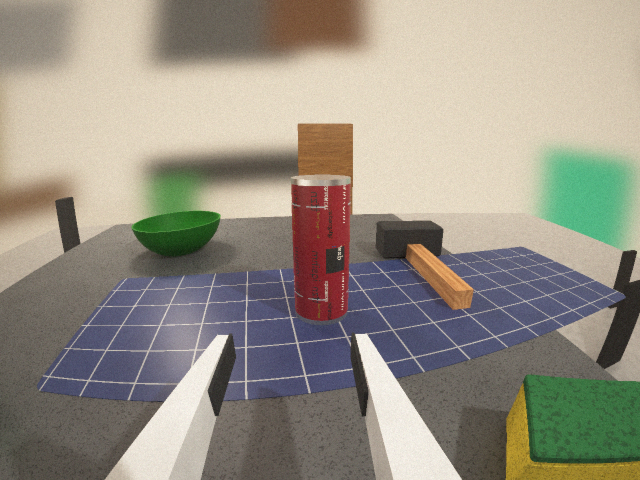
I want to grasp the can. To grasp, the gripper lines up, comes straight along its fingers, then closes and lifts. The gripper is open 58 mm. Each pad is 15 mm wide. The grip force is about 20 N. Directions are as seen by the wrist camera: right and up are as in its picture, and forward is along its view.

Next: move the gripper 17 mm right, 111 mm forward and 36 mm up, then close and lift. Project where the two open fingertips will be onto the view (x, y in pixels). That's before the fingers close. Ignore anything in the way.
(289, 260) and (359, 258)

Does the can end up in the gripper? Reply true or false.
false
